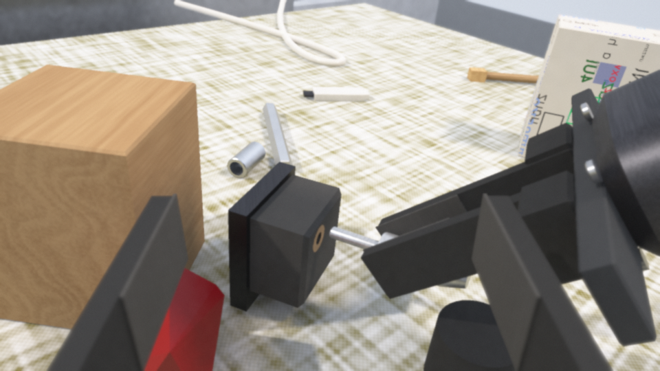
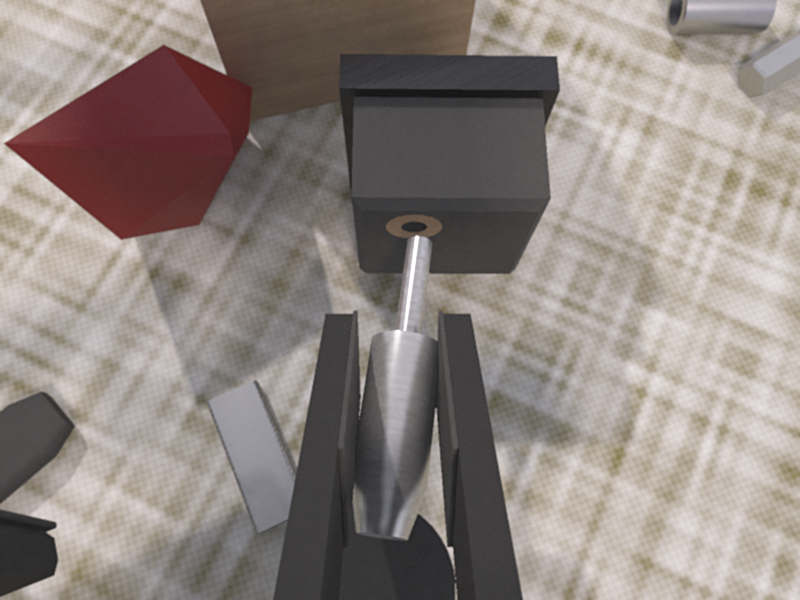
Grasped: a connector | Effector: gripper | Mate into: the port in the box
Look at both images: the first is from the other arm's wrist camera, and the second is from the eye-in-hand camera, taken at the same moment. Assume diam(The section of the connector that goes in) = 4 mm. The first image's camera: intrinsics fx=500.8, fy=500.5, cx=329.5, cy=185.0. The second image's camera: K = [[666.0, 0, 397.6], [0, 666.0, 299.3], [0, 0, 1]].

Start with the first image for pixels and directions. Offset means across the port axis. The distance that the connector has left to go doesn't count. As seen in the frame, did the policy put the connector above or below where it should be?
Above
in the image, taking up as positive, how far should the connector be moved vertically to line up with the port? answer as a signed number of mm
-3.3 mm
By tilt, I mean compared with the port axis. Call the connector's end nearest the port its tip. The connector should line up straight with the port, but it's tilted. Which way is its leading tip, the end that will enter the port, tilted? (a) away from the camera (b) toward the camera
a
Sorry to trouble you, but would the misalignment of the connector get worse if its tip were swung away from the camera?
Yes
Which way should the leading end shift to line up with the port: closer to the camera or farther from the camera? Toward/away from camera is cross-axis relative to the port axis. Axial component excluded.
Farther
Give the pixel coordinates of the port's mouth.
(318, 238)
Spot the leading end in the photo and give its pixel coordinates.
(331, 231)
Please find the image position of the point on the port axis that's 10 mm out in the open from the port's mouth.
(346, 247)
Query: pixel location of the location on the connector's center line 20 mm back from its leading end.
(387, 250)
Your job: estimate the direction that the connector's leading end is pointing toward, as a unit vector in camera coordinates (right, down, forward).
[-0.87, -0.25, 0.42]
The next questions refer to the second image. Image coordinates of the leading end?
(420, 239)
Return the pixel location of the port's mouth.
(414, 226)
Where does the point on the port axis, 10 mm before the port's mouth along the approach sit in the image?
(414, 282)
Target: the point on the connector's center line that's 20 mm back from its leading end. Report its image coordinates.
(405, 356)
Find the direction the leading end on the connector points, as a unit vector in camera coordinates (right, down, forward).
[0.13, -0.91, 0.40]
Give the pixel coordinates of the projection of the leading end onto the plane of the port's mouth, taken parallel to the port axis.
(420, 217)
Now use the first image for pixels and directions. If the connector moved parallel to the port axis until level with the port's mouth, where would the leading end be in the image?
(320, 228)
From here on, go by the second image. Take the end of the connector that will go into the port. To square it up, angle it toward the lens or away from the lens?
Toward the lens
